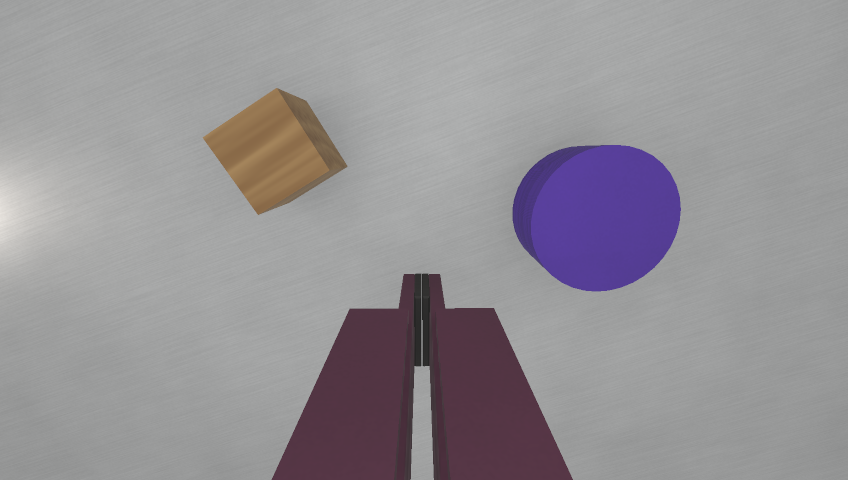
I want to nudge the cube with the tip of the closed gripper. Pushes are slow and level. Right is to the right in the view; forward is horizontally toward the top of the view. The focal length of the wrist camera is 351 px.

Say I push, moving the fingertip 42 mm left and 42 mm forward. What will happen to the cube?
It slides, and turns clockwise by about 20° (seen from above).

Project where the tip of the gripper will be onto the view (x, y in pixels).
(284, 178)

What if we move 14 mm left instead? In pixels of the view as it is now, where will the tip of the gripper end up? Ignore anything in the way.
(380, 303)
